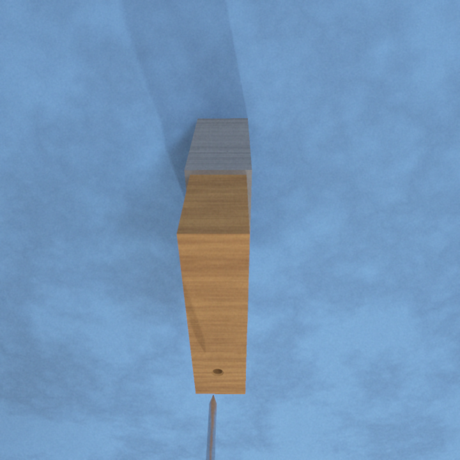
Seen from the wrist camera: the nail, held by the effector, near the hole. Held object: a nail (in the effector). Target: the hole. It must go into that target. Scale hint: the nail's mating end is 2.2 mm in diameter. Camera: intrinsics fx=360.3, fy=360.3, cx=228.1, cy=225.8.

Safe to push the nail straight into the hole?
No. Tilt the nail's back end 16.1° away from the camera, pivoting on its tip. Move the nail 1.0 mm right. Then slide it straight in.
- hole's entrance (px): [217, 372]
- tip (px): [213, 395]
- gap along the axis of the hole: 7.3 mm
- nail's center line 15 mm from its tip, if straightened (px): [210, 450]
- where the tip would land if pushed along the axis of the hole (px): [214, 372]
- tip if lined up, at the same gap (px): [216, 395]
